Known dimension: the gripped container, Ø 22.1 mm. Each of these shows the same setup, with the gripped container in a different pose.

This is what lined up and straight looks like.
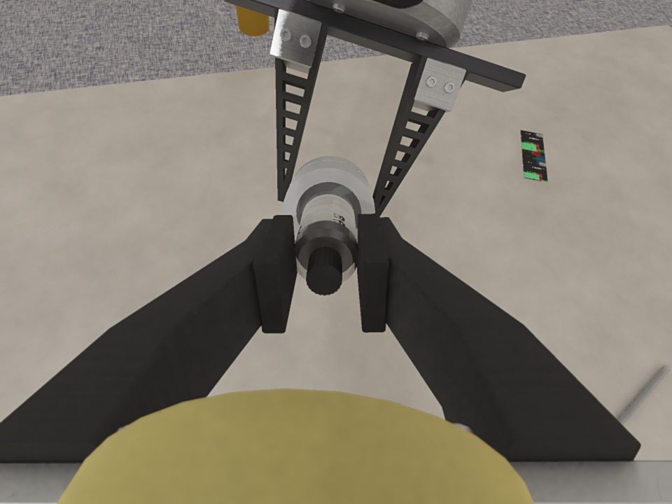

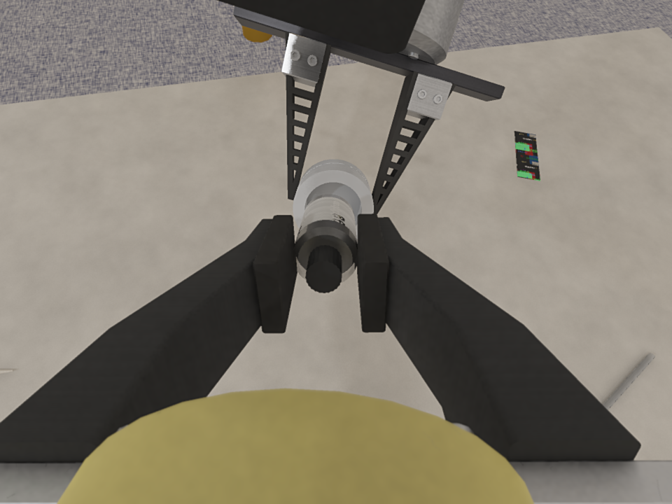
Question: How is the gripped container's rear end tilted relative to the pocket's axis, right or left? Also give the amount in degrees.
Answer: 0 degrees
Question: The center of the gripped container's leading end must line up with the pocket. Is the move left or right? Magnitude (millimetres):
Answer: 1.7 mm right

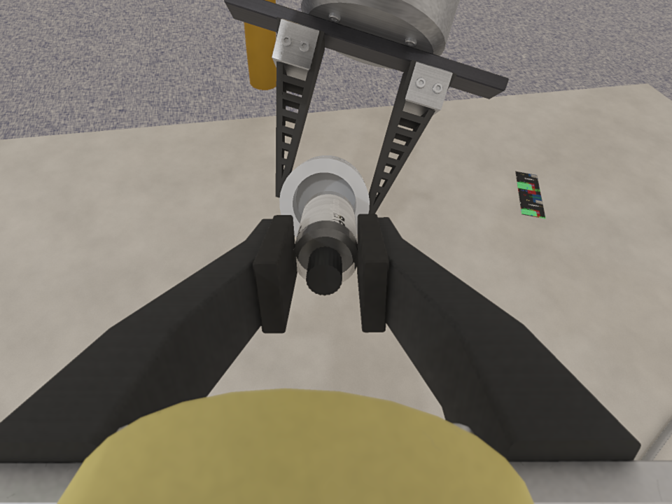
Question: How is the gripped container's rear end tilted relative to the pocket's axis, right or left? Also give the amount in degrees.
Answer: 1 degree right
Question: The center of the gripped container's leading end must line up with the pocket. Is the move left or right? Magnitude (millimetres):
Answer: 2.2 mm left

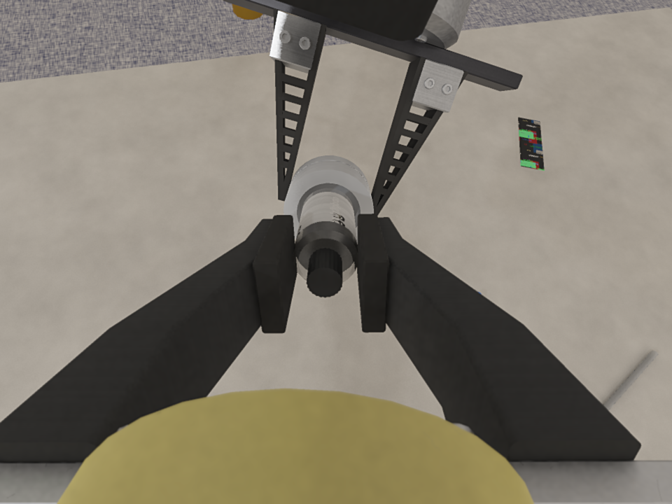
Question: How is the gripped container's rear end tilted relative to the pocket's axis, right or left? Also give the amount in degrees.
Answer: 0 degrees
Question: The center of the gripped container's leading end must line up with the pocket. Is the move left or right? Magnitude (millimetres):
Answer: 0.3 mm right

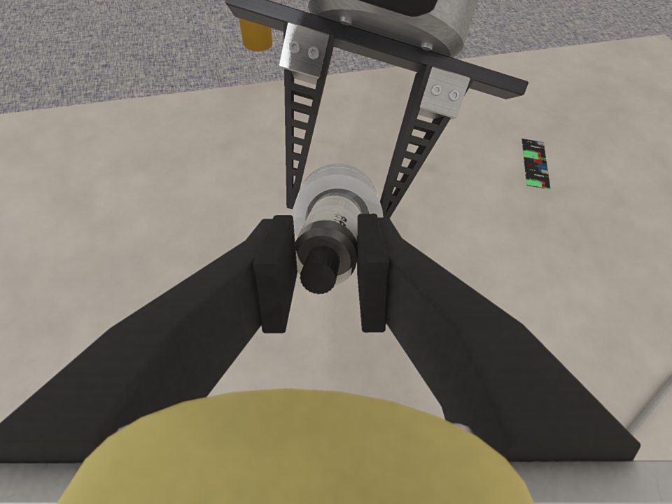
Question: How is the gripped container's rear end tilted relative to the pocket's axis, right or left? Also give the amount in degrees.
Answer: 6 degrees left
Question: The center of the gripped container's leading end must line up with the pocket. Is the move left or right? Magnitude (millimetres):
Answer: 0.2 mm right

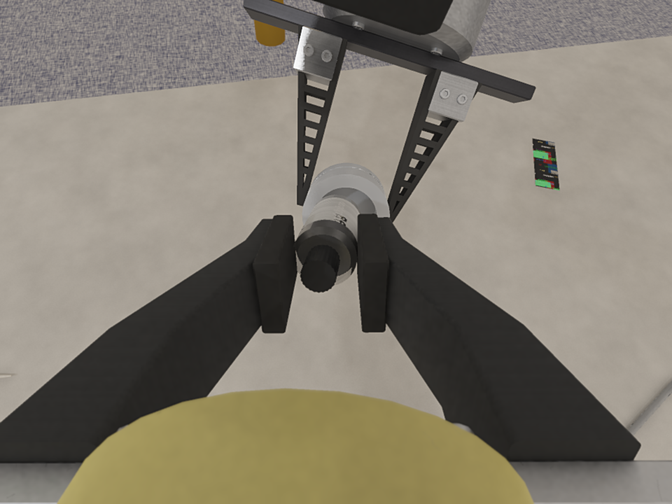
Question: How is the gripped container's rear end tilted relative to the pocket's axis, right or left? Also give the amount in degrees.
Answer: 4 degrees left
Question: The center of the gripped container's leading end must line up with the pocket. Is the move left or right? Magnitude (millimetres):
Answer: 4.0 mm right
